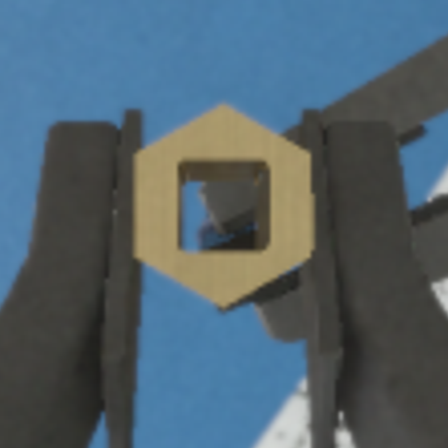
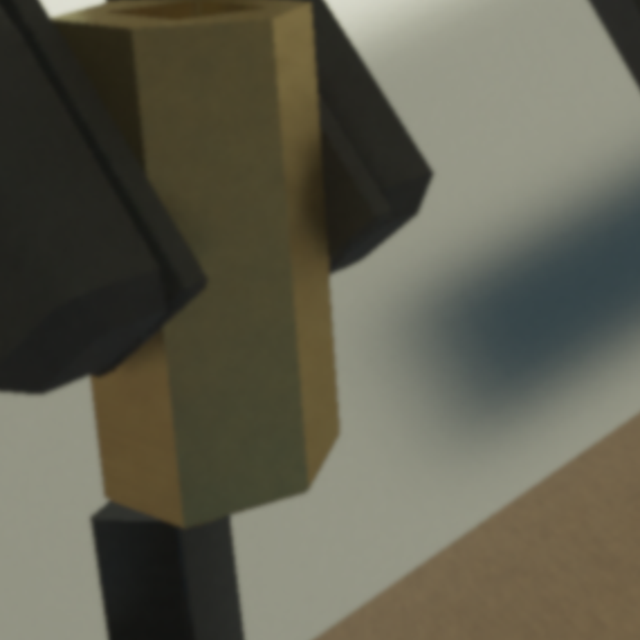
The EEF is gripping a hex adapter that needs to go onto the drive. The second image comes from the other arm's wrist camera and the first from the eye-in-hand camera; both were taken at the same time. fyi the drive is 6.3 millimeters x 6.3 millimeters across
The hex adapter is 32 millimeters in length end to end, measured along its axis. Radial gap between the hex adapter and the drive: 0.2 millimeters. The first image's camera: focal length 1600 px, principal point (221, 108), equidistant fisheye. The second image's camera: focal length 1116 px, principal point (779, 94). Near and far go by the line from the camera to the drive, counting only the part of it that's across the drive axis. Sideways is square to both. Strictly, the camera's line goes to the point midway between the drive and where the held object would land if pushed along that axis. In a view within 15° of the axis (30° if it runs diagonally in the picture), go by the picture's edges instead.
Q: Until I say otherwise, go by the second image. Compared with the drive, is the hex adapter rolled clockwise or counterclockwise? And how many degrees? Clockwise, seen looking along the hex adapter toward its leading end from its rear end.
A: Clockwise, 21°

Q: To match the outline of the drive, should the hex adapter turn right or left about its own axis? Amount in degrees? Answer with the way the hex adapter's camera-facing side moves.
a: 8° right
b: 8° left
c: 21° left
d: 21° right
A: d

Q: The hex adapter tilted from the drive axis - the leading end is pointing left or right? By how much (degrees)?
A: Left, 1°

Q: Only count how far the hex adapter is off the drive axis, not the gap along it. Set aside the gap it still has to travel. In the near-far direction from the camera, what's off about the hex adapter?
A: It's too near the camera.

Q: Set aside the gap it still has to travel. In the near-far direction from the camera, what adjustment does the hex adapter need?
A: Move it farther from the camera.

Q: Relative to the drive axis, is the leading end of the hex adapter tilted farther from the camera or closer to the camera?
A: Farther
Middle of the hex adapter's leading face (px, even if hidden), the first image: (220, 217)
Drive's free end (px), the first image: (238, 271)
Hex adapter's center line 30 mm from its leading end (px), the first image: (222, 206)
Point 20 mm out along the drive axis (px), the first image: (240, 283)
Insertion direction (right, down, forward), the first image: [0.00, 0.05, 1.00]
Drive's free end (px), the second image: (160, 495)
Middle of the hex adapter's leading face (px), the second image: (229, 468)
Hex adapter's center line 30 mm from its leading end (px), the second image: (189, 40)
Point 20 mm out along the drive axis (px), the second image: (124, 221)
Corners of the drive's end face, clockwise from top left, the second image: (86, 519), (143, 470), (228, 472), (177, 521)
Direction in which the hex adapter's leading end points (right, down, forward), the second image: [-0.02, 0.98, 0.21]
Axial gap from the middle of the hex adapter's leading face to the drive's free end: 2.3 mm
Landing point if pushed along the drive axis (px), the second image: (232, 498)
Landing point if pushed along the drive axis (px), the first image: (220, 217)
